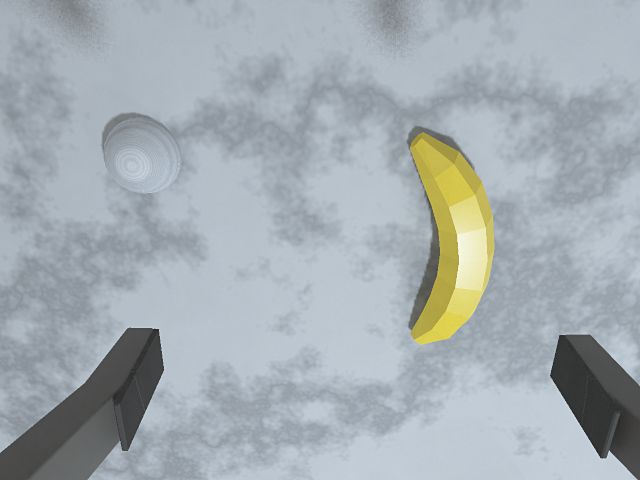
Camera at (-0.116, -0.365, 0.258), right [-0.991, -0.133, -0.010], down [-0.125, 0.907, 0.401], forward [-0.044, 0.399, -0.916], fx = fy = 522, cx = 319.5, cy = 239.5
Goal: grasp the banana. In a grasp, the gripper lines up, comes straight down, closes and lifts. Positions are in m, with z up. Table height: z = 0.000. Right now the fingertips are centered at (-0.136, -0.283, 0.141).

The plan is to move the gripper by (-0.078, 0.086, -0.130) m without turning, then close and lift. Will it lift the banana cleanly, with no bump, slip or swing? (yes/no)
no
